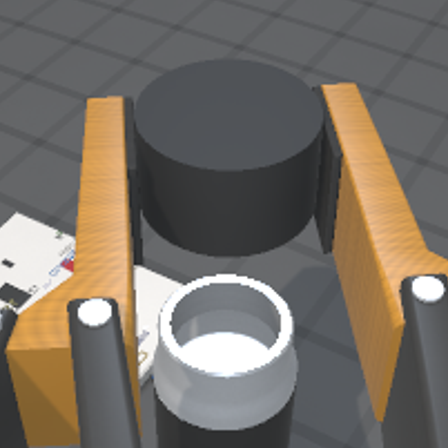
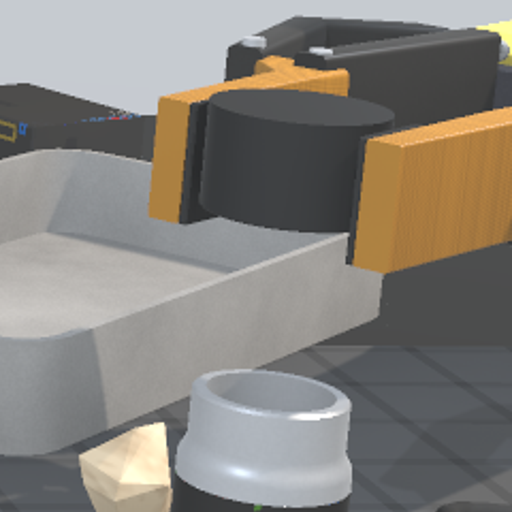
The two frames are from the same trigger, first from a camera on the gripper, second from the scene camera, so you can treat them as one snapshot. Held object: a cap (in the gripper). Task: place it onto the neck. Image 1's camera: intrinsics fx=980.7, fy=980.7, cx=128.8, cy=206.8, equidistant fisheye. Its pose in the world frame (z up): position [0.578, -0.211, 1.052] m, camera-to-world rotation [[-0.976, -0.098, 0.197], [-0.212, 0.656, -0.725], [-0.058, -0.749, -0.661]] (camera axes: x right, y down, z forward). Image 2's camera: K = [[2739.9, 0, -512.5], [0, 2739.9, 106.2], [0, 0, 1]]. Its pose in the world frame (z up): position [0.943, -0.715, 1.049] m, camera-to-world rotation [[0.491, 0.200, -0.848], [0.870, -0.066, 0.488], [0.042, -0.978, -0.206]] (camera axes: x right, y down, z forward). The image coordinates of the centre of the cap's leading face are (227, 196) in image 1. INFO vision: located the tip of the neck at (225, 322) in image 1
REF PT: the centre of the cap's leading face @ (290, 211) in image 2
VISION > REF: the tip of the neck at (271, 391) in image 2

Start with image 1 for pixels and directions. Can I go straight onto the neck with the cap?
Yes. It's lined up and straight, so push it straight on.
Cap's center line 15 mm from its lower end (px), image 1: (228, 131)
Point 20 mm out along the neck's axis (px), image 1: (227, 252)
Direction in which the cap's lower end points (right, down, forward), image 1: [0.06, 0.75, 0.66]
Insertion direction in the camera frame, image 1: [0.06, 0.75, 0.66]
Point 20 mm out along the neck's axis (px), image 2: (282, 287)
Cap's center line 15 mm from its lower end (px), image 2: (298, 130)
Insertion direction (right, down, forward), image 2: [-0.04, 0.98, 0.21]
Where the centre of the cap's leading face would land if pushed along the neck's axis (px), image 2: (271, 391)
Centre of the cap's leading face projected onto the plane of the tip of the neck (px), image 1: (225, 322)
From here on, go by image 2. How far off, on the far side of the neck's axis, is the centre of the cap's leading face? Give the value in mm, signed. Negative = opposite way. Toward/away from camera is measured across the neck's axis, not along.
0
